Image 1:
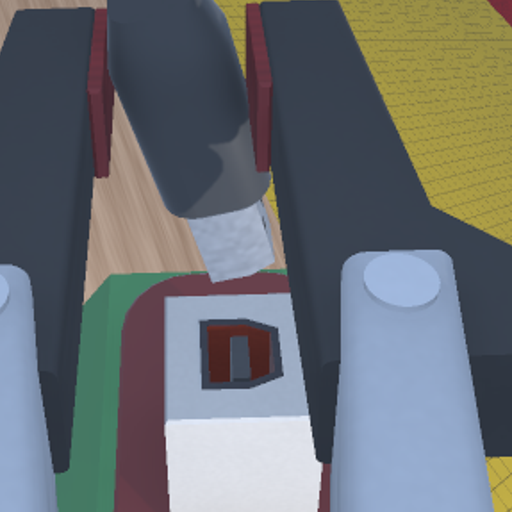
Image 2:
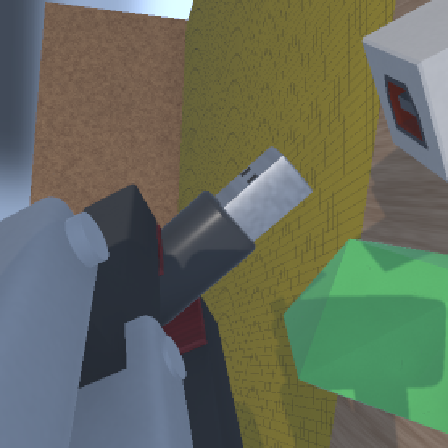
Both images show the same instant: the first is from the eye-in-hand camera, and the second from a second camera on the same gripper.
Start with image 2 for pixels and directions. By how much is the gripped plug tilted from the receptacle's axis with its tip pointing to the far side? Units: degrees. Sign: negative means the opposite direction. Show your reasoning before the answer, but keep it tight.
If it were straight, the gripped plug would be seen about 84° from end-on
It's seen about 86° from end-on
Its rear end leans 86 - 84 = 2° to the far side, so its tip points to the near side
So: -2
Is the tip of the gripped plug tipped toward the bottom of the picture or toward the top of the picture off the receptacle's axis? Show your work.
Tip at [291, 166]
20 mm back along its center line: [194, 250]
If it were straight, that would be at [176, 225]
The difference has a component of 30.8 px toward the bottom of the picture
At about 6.15 px/mm, that's 30.8 / 6.15 = 5.0 mm
Its rear end leans asin(5.0 / 20) = 14° that way, so its tip points toward the top of the picture
So: up
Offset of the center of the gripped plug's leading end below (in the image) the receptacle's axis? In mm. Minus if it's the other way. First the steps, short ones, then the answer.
Tip at [291, 166], receptacle at [403, 109]
Gap along the axis ≈ 18.1 mm
Pushed straight in, it lands at [403, 109]
Its miss has a component of 0.3 px toward the top of the picture
Scale that way ≈ 6.72 px/mm
Offset = 0.3 / 6.72 = 0.0 mm
So: 0.0
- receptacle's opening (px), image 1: [240, 352]
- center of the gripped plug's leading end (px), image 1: [241, 249]
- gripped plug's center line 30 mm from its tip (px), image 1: [172, 56]
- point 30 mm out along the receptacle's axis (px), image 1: [242, 172]
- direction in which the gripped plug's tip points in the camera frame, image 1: [0.26, 0.72, 0.65]
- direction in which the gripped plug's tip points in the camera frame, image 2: [0.74, -0.64, -0.22]
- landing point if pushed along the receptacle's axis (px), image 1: [240, 351]
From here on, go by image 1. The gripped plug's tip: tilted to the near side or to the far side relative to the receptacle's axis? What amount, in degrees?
far side, 6°
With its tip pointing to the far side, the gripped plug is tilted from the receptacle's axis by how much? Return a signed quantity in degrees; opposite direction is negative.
6
